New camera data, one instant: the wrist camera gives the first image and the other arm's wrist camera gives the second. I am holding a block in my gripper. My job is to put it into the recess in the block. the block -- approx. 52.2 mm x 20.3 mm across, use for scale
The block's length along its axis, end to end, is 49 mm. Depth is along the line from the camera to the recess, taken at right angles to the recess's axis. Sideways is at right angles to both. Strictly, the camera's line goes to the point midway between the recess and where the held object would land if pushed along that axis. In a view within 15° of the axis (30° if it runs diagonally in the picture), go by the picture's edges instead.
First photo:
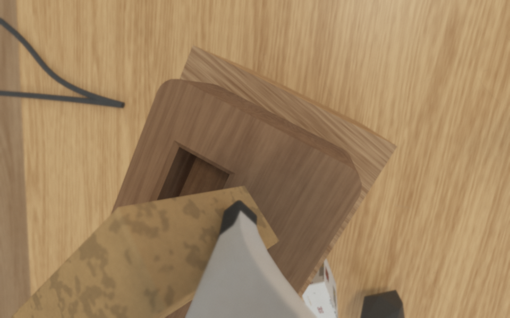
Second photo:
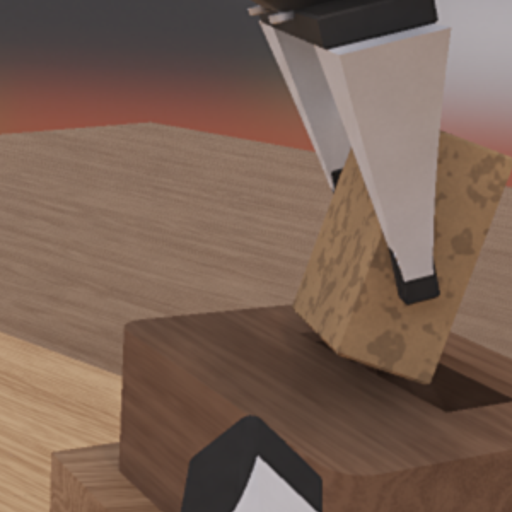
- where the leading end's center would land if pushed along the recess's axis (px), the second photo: (351, 373)
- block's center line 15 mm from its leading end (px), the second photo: (377, 280)
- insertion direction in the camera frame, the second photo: [-0.06, 0.97, 0.24]
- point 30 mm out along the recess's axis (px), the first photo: (126, 262)
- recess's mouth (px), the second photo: (411, 363)
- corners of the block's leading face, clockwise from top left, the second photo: (293, 310), (365, 335), (424, 384), (338, 355)
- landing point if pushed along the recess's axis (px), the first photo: (215, 243)
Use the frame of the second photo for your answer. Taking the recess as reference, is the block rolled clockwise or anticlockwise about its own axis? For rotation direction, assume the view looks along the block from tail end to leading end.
clockwise
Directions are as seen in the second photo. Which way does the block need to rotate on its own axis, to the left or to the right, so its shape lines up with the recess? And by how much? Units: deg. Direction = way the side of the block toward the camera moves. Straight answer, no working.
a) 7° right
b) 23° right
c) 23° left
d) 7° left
b
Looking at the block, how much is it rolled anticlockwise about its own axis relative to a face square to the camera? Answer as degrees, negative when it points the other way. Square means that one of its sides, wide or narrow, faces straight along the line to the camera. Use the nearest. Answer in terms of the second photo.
+16
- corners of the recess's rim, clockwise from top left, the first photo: (176, 147), (228, 175), (173, 289), (128, 262)
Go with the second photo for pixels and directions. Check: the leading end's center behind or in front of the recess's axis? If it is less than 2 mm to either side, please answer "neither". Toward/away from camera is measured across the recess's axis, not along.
in front
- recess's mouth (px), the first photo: (174, 222)
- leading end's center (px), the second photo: (353, 344)
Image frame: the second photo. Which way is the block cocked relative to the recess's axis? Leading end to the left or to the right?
left
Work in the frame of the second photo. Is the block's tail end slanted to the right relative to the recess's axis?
yes
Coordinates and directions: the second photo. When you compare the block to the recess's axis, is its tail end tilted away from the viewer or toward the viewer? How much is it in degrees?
11° away
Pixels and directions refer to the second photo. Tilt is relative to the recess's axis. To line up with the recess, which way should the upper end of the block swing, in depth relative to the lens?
Toward the lens
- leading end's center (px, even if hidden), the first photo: (209, 251)
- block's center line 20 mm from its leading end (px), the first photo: (167, 270)
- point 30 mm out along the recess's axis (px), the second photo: (423, 236)
